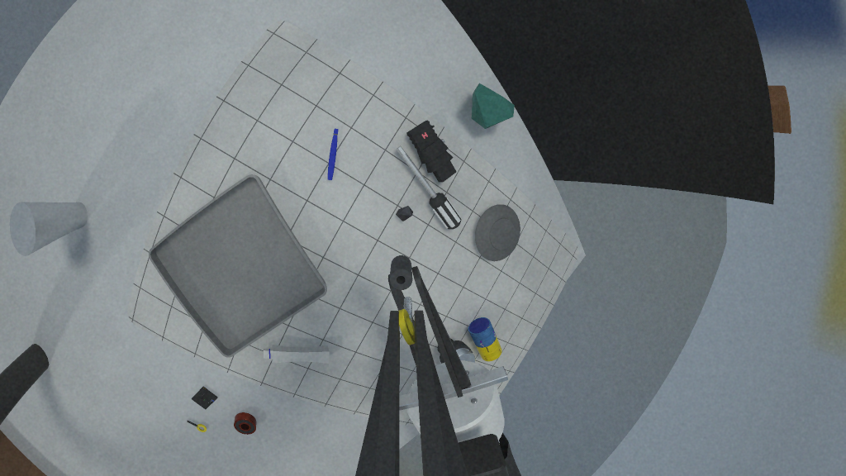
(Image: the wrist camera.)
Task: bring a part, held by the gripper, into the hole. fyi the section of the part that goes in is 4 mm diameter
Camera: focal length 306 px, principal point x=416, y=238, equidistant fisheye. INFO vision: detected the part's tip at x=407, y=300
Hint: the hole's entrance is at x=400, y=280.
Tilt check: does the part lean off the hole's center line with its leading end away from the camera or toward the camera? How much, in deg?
Toward, 1 degree

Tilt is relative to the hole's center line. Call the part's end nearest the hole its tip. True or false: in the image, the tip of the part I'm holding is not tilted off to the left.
True
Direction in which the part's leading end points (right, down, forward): [-0.01, -0.28, 0.96]
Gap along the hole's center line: 23.3 mm
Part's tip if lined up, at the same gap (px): x=400, y=299
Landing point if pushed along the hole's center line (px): x=407, y=280
